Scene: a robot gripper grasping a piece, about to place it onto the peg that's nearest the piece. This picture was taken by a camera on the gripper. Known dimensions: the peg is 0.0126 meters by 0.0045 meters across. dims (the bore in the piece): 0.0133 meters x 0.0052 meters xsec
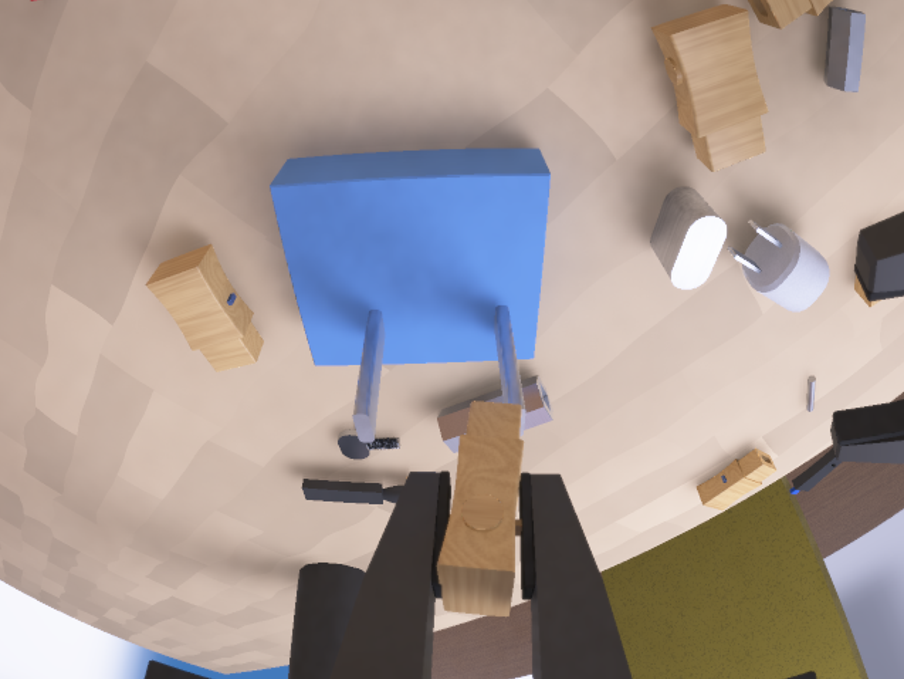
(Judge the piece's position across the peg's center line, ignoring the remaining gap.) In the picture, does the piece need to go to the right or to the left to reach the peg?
It needs to go to the right.
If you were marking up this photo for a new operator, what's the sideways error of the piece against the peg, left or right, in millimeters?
Left, 5.8 mm
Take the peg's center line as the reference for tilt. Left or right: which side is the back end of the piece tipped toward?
Left
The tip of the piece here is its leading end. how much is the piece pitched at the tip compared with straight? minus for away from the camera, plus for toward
-4°
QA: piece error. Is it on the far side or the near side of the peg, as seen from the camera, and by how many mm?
Near side, 1.7 mm
